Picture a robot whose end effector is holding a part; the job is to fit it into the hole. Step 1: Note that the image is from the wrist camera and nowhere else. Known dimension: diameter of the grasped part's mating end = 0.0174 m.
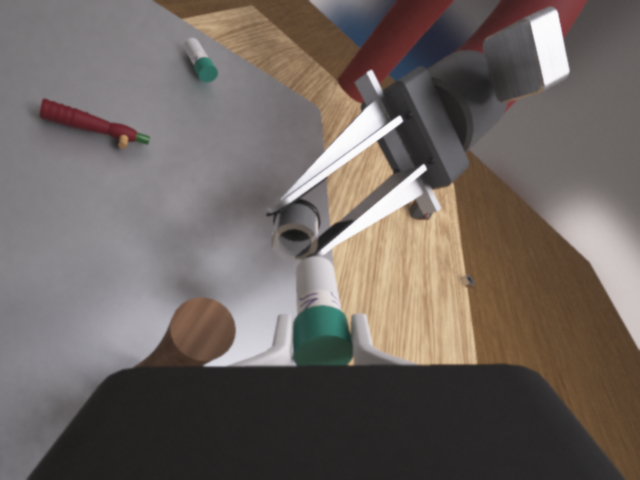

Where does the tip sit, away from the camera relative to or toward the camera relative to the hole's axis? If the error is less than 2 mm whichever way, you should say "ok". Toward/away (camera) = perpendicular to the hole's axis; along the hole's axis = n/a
toward

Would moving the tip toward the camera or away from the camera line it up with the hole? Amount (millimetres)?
away, 5.1 mm

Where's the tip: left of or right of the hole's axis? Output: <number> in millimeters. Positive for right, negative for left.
10.7

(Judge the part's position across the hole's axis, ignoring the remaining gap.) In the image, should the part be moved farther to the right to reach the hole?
No

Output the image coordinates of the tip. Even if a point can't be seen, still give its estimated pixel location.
[314, 270]

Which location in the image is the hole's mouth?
[294, 243]

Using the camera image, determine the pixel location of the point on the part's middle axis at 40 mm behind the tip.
[322, 340]

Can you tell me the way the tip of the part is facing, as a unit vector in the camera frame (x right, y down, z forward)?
[-0.08, -0.55, 0.83]

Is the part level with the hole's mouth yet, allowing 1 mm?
no

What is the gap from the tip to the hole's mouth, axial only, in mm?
28.3 mm

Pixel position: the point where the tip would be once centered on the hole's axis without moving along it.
[290, 277]

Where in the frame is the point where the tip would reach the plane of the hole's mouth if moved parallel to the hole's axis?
[315, 236]

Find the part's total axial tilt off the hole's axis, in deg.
5°
